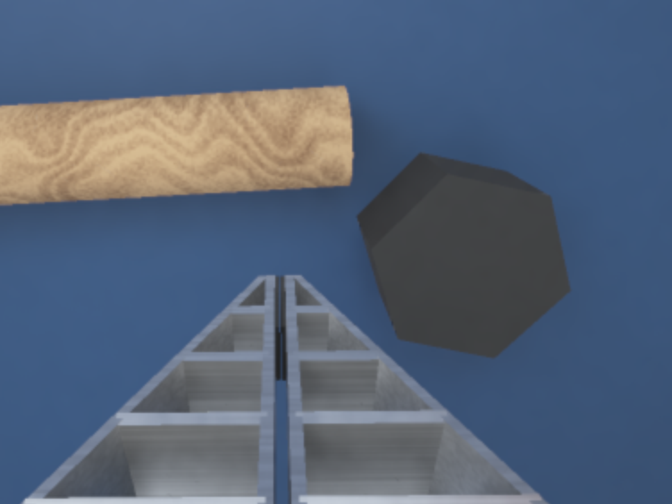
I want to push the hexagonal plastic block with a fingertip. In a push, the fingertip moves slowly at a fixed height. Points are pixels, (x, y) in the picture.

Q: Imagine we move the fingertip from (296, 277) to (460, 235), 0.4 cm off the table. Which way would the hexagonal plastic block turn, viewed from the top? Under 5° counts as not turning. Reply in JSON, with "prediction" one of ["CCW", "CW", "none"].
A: {"prediction": "none"}

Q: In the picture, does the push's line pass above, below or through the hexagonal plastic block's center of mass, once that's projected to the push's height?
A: Through it

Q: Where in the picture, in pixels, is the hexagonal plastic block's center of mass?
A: (455, 250)
